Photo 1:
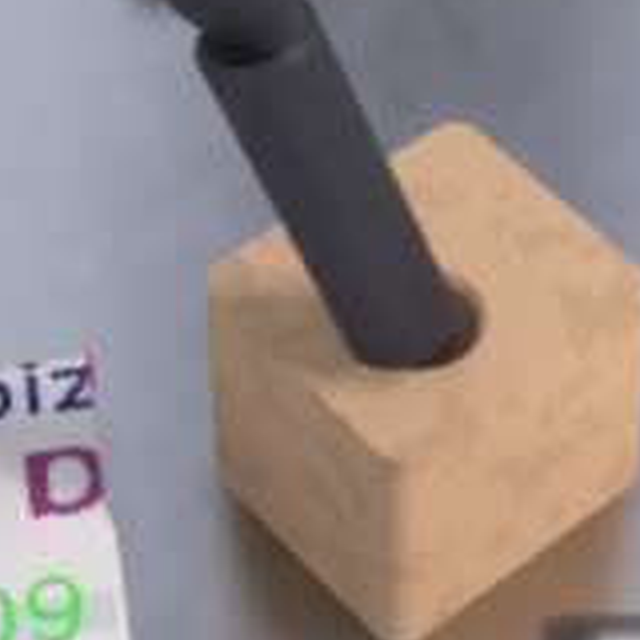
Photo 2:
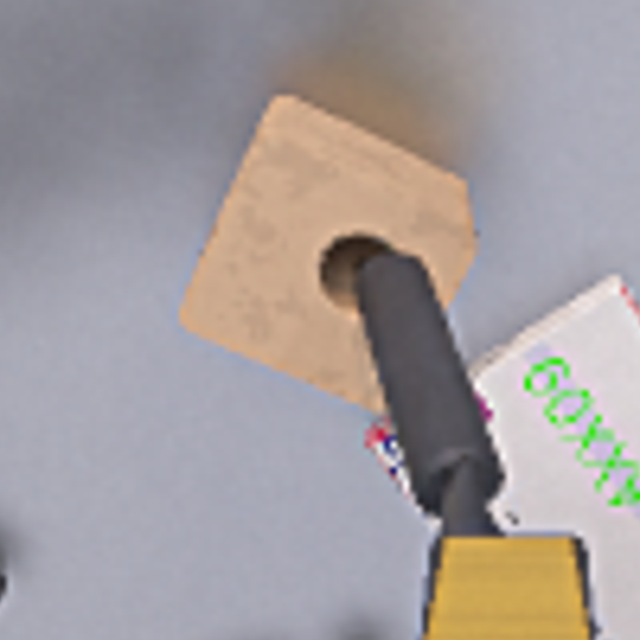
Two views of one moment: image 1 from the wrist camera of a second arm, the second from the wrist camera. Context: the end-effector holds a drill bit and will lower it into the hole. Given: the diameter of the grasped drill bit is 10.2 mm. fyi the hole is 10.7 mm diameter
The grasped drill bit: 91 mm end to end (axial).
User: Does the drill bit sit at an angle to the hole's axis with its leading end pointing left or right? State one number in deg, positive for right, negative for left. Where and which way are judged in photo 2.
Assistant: -11
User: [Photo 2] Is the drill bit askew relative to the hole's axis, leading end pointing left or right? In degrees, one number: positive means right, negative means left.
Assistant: -11
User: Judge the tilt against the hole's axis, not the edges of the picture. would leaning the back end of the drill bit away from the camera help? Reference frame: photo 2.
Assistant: no
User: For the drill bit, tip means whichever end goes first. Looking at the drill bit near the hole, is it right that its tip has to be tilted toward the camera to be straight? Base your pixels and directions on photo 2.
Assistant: No
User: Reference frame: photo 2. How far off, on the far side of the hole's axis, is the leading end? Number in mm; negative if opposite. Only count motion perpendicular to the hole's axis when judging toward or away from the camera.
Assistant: -0.5
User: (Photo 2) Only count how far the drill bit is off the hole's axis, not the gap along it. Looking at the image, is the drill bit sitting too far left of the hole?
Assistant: No
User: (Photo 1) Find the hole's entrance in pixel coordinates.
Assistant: [418, 317]
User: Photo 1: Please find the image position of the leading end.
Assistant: [404, 328]
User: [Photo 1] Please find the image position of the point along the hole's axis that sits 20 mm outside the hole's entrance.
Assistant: [419, 161]
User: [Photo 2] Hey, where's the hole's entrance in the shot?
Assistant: [360, 276]
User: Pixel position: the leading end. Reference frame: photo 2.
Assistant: [390, 281]
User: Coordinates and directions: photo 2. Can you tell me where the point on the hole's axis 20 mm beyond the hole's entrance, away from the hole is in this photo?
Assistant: [356, 332]
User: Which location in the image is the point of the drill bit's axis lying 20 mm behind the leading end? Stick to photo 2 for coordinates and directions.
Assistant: [421, 373]
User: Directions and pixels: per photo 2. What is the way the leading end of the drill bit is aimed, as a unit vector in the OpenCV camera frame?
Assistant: [-0.25, -0.60, 0.76]
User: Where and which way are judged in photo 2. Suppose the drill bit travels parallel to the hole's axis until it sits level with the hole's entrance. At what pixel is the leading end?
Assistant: [390, 273]
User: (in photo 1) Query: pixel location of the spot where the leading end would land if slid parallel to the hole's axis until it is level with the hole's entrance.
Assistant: [404, 350]
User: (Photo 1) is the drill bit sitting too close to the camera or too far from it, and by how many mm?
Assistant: too close to the camera, 3.7 mm
